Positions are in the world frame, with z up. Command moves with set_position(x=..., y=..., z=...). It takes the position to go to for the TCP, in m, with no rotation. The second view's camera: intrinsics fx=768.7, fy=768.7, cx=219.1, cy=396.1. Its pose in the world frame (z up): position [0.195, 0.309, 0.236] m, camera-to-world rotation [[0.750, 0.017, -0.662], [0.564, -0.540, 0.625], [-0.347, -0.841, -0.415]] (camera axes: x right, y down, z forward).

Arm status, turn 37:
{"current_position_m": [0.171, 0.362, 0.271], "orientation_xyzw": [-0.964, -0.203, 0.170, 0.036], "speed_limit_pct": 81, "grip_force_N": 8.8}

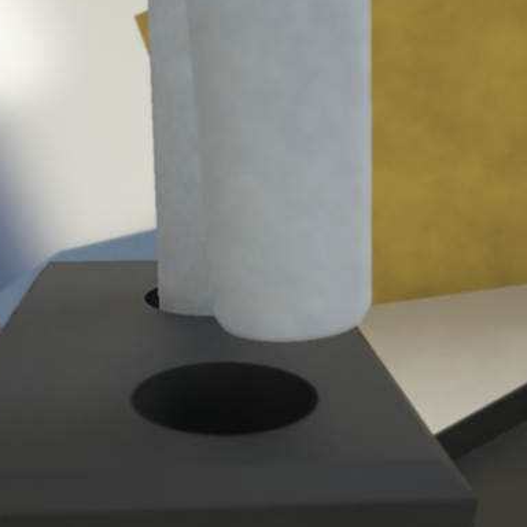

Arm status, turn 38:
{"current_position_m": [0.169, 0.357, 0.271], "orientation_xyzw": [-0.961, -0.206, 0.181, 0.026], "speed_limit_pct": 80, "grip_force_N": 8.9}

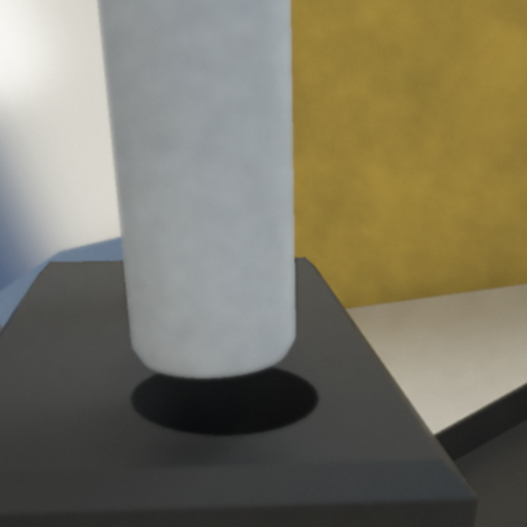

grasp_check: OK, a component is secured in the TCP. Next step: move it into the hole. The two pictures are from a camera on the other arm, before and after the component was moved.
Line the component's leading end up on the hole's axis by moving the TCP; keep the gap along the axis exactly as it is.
set_position(x=0.167, y=0.361, z=0.271)
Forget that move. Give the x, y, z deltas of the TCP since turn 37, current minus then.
[-0.002, -0.005, 0.000]
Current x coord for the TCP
0.169
